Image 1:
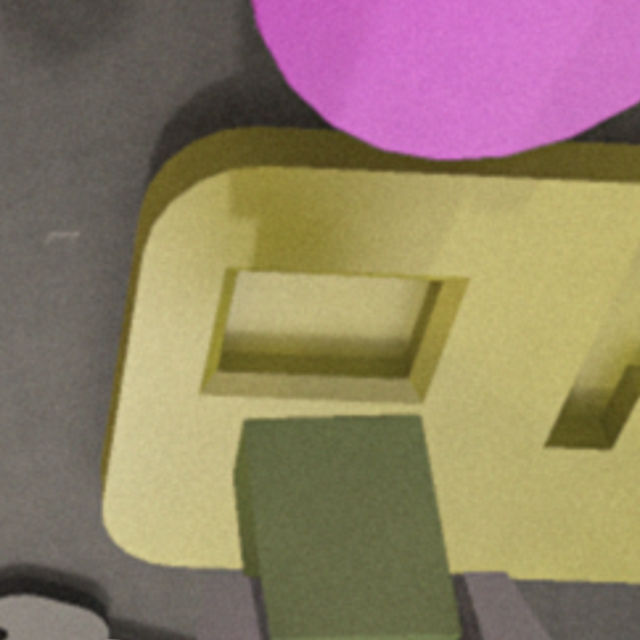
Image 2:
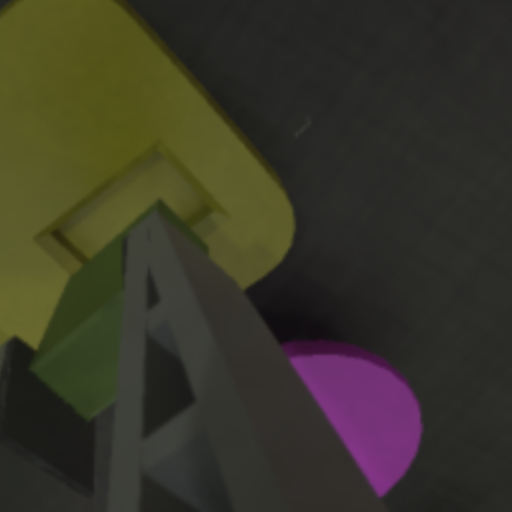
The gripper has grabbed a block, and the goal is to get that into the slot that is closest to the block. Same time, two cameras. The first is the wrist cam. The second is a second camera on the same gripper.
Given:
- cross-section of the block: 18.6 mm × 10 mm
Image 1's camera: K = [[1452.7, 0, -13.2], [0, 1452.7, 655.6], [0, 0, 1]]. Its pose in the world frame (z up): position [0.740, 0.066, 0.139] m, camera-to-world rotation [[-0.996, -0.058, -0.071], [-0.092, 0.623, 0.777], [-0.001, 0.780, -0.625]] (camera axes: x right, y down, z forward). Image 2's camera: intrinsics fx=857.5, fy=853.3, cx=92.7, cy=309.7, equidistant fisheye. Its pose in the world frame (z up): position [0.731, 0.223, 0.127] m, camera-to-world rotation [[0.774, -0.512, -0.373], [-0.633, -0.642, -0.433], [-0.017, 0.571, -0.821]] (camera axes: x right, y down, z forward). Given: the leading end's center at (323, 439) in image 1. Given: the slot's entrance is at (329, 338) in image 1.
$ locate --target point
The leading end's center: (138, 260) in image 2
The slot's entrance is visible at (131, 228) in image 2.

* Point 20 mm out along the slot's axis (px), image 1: (357, 461)
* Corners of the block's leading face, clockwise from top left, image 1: (248, 418), (411, 413), (394, 460), (239, 464)
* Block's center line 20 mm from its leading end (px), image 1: (346, 600)
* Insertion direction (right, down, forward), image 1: [0.00, -0.78, 0.63]
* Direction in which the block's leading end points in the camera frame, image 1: [-0.01, -0.89, 0.46]
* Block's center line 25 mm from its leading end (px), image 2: (113, 345)
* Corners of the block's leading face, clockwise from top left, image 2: (76, 276), (160, 202), (201, 244), (117, 314)
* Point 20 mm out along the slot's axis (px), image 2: (134, 297)
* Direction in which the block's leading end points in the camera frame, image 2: [0.16, -0.45, 0.88]
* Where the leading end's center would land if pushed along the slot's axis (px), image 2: (135, 212)
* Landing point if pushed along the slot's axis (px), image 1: (304, 350)

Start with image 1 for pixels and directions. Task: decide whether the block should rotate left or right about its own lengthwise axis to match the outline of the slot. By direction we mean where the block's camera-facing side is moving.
Right

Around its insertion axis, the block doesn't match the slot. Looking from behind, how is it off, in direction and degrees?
Counter-clockwise by 5°

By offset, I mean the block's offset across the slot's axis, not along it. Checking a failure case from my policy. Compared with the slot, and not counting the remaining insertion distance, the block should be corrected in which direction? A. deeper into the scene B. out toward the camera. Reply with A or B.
B

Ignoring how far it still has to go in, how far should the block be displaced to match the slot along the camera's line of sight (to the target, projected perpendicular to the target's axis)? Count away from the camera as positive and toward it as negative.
-0.8 mm

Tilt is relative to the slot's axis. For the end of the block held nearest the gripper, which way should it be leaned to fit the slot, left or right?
right

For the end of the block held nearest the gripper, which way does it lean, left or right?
left

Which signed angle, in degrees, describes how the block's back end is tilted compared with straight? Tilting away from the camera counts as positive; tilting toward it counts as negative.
+11°

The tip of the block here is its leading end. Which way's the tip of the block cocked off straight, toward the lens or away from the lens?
Toward

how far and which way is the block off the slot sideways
2.9 mm left
